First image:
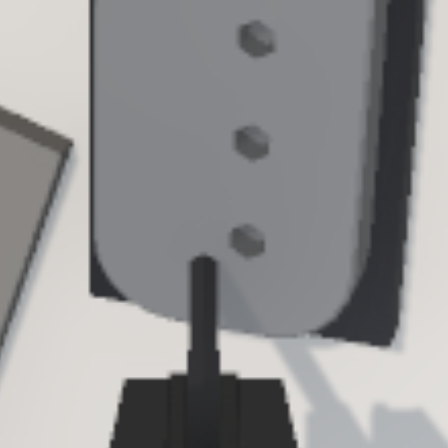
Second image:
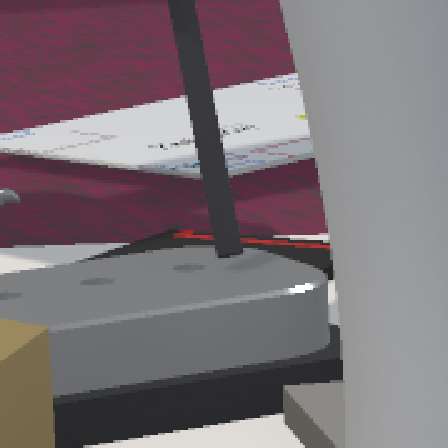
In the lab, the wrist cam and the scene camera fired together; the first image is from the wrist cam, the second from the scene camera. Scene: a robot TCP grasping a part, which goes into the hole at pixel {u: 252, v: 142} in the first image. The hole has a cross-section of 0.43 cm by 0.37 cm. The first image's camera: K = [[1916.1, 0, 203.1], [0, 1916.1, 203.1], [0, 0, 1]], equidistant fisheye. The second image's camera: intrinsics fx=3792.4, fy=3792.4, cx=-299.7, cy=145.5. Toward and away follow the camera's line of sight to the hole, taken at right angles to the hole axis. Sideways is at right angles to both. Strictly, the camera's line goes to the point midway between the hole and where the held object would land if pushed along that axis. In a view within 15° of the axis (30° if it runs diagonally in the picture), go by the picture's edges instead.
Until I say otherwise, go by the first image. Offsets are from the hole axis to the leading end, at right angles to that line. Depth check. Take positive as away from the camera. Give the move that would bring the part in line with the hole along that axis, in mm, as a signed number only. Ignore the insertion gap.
-14.9
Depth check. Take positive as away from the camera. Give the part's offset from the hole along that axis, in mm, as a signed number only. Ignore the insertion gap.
+14.9
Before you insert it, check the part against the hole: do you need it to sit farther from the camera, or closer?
Closer
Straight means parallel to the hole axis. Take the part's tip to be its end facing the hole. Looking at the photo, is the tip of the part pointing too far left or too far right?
It's pointing too far left.
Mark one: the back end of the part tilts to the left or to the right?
right
